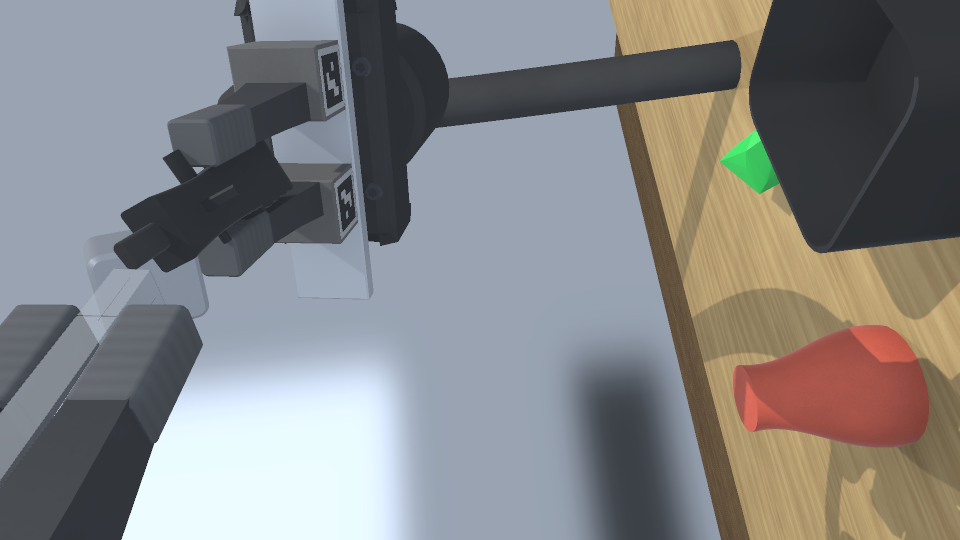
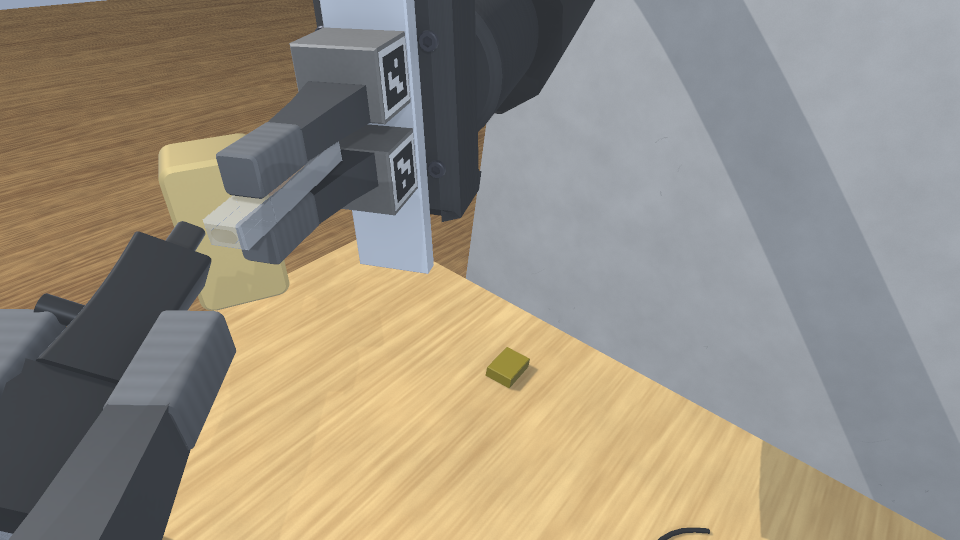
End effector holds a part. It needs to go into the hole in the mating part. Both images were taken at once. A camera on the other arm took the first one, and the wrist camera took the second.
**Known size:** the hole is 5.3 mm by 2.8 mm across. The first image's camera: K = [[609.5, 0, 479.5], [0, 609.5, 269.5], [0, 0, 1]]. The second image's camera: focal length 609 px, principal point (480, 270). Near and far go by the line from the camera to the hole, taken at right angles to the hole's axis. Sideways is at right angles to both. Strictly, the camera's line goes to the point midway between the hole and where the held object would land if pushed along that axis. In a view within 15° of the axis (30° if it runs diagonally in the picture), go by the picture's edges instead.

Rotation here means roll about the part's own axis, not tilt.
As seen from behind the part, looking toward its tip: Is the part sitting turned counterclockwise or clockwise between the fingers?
Clockwise
